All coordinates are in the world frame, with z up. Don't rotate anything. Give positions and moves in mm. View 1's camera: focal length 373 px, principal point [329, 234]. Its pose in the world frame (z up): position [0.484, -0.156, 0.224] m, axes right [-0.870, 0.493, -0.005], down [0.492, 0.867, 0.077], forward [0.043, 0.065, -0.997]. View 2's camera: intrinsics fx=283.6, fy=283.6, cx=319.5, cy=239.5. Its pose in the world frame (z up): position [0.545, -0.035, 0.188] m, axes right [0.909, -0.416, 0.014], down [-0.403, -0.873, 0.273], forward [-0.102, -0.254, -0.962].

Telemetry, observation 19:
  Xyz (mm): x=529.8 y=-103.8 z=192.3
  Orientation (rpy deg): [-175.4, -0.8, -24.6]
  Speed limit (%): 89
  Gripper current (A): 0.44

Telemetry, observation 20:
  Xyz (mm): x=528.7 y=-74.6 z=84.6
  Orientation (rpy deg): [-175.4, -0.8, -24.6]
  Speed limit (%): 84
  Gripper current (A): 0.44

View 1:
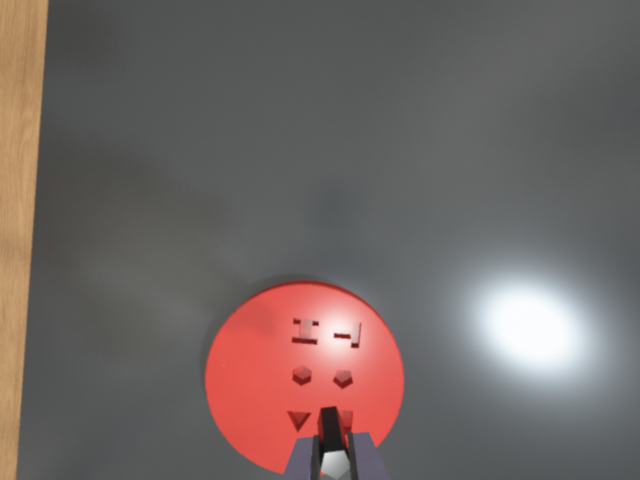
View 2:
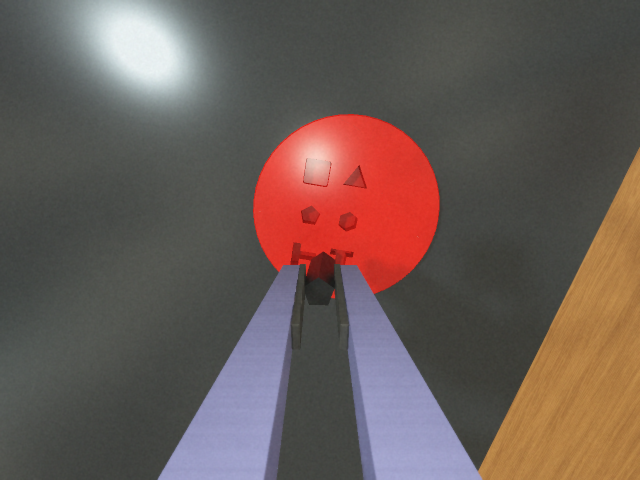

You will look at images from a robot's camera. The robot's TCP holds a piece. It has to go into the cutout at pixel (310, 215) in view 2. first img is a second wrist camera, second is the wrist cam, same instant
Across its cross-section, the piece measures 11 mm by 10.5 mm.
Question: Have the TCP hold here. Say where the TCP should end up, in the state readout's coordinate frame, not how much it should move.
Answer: x=528.7 y=-74.6 z=84.6
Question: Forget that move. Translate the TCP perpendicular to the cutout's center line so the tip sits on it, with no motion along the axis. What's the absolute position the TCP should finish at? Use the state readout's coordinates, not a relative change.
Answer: x=526.9 y=-62.0 z=84.6
